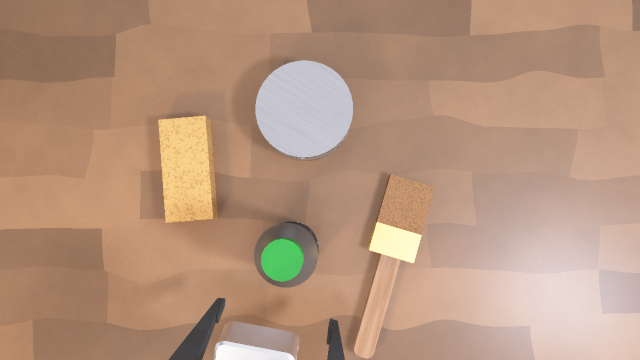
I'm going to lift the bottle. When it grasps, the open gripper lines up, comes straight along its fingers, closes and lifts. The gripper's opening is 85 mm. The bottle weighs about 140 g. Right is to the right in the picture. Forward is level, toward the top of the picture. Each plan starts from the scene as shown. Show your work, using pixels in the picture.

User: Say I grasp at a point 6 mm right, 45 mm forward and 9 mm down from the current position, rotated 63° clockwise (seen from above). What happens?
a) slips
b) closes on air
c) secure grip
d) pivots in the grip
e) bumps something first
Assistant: Open fingertips: (271, 206) and (300, 305)
Their height above the table: 50 mm
Way in: clear.
The fingers overlap it by 47 mm from their tips.
Width at the pads: 47 mm
Once gripped, the pads press on it about 5° from head-on.
Weight: about 140 g
Center of mass: (288, 251)
The pads can hold that.
Answer: c

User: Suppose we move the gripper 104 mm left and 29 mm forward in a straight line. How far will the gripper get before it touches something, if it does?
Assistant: Path of the gripper's tip: (277, 312) to (149, 275)
Height above the table: 59 mm to 59 mm
Nothing is in the way.
Answer: All the way
